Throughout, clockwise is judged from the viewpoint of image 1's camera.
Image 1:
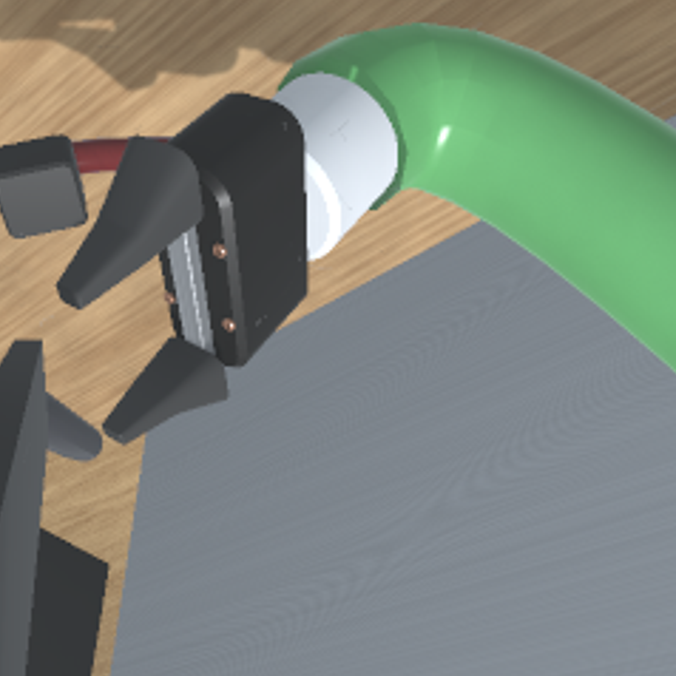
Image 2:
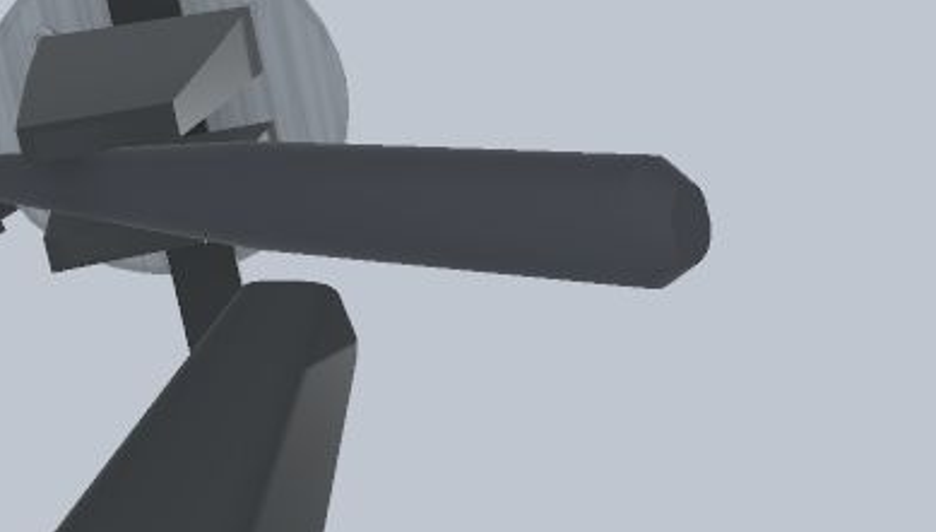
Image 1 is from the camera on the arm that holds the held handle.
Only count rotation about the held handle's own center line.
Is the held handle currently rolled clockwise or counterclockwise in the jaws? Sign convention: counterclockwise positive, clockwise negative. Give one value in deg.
-11.2
